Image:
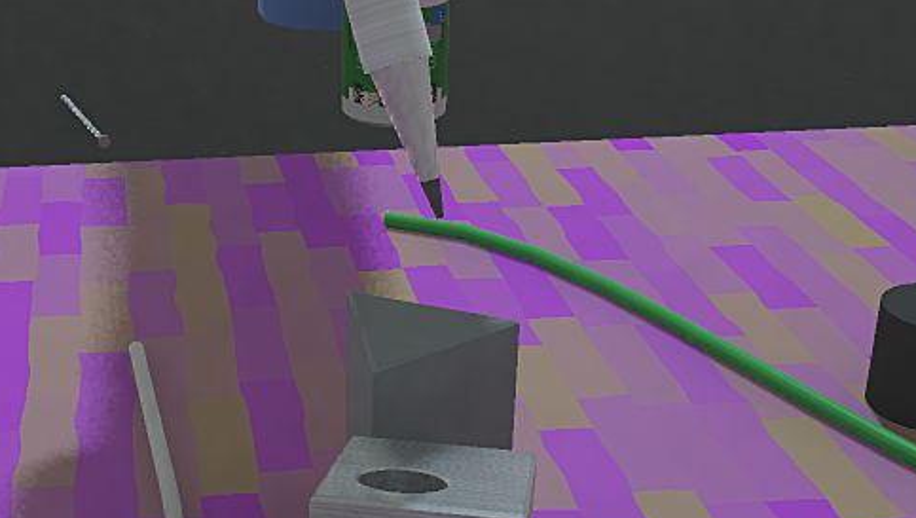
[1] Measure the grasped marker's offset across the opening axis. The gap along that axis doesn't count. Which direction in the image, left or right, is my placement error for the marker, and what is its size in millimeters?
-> Right, 3.6 mm
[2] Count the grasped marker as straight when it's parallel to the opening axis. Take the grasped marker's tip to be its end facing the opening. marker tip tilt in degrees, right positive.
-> 19
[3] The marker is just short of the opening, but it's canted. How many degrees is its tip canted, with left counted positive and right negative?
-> -19°
